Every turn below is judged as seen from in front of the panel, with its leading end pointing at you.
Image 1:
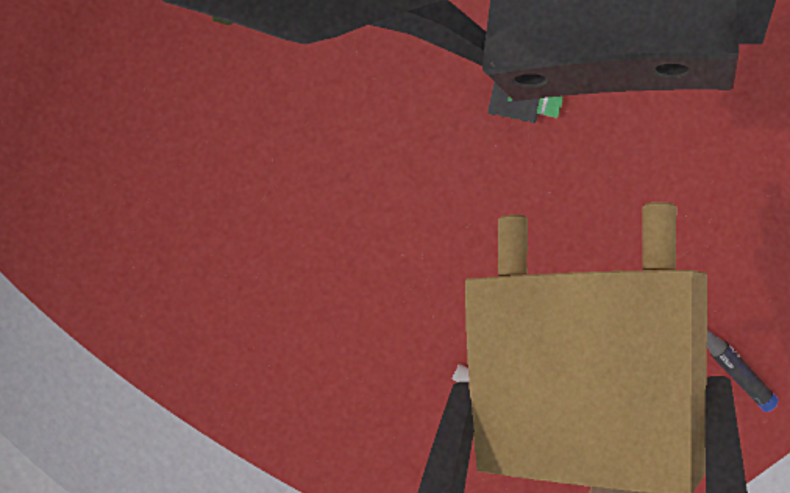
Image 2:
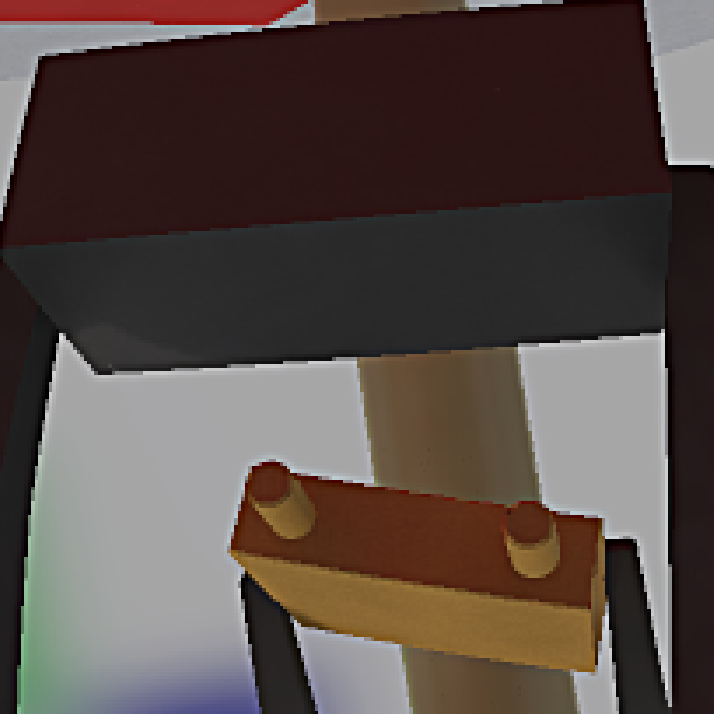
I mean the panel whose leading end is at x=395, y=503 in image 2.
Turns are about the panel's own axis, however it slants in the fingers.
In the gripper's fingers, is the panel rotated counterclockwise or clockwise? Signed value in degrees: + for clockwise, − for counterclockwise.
+13

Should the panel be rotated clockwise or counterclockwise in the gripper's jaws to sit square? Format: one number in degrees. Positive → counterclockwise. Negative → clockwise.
+13
